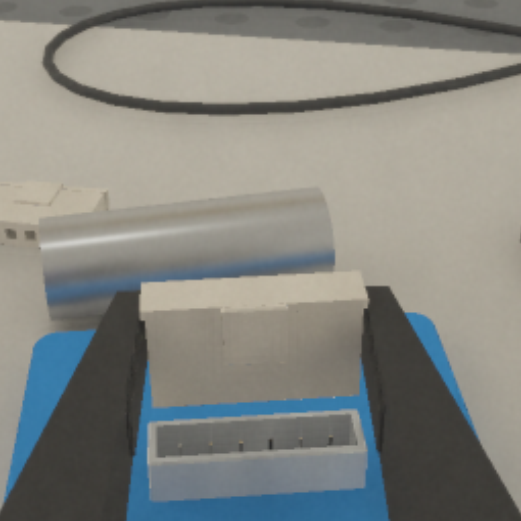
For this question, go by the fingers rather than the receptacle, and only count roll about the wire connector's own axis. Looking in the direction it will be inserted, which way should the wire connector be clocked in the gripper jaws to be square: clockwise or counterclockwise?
Clockwise
